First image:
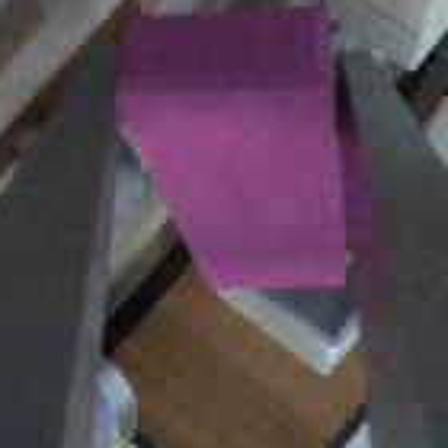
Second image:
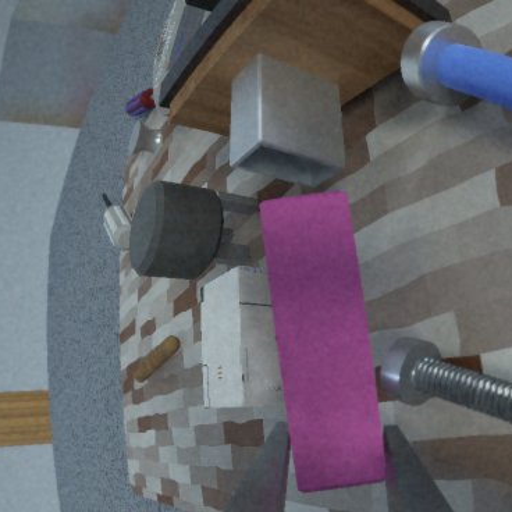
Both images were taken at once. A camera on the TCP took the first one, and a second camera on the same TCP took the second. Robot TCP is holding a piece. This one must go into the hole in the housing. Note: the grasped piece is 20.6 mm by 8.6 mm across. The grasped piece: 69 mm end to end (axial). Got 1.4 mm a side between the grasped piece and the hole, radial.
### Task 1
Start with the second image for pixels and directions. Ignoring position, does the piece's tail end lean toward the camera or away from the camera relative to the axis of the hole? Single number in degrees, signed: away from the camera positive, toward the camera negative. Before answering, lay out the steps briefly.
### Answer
If it were straight, the piece would be seen about 65° from end-on
It's seen about 68° from end-on
Its tail end leans 68 - 65 = 3° away from the camera, so its leading end points toward the camera
Answer: 3
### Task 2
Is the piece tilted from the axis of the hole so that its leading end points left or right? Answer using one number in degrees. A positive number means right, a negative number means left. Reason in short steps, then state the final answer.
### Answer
Leading end at [303, 199]
50 mm back along its center line: [331, 404]
If it were straight, that would be at [313, 406]
The difference has a component of 18.8 px right
At about 4.35 px/mm, that's 18.8 / 4.35 = 4.3 mm
Its tail end leans asin(4.3 / 50) = 5° that way, so its leading end points left
Answer: -5
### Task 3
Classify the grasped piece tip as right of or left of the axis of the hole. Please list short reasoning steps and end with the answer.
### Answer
Leading end at [303, 199], hole at [288, 166]
Gap along the axis ≈ 10.7 mm
Pushed straight in, it lands at [301, 162]
Its miss has a component of 12.9 px right
Scale that way ≈ 3.99 px/mm
Offset = 12.9 / 3.99 = 3.2 mm
Answer: Right
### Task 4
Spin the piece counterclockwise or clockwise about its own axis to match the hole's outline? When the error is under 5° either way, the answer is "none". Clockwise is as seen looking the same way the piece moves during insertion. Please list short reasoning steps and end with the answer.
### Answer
Across its leading end, its midline runs from [265, 205] to [340, 195]
Matched to the hole, that would run from [271, 195] to [331, 204]
So it's rolled about 39° counterclockwise
Answer: Clockwise
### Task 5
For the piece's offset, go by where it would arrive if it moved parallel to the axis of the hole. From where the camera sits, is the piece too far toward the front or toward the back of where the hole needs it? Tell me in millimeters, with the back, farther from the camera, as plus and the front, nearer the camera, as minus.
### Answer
-1.9 mm
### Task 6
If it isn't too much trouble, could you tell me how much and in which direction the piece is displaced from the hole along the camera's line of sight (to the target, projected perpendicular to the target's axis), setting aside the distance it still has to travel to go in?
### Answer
1.9 mm toward the camera
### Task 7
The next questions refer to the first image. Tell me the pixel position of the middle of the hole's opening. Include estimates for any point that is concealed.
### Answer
[297, 268]
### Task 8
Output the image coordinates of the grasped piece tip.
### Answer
[278, 262]
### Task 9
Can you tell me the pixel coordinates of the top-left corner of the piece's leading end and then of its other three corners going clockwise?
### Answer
[218, 245], [337, 241], [338, 280], [218, 283]
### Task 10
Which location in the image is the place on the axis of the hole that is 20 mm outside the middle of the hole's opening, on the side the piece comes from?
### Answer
[301, 234]
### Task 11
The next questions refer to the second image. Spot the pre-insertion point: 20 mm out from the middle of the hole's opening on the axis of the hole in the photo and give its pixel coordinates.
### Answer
[291, 238]
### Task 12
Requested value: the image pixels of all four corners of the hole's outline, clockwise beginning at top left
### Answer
[236, 165], [261, 145], [338, 169], [311, 185]
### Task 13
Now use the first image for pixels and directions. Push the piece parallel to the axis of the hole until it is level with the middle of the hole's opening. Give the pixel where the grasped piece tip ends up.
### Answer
[277, 279]
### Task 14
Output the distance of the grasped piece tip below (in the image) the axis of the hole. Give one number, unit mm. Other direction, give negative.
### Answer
1.7
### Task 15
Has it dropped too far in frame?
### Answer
Yes
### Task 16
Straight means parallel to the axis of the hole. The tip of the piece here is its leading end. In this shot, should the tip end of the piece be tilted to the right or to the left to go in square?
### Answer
It should be tilted to the left.
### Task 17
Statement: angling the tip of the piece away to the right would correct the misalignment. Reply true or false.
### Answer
false
